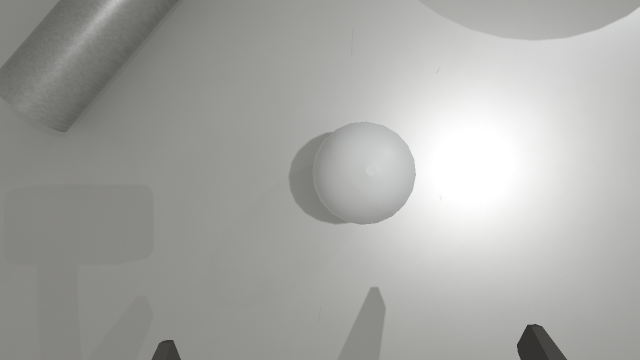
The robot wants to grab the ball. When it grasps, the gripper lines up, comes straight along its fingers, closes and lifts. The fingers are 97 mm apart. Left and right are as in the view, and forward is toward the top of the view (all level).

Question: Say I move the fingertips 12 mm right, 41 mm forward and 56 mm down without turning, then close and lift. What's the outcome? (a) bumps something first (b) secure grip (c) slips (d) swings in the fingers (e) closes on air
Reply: b
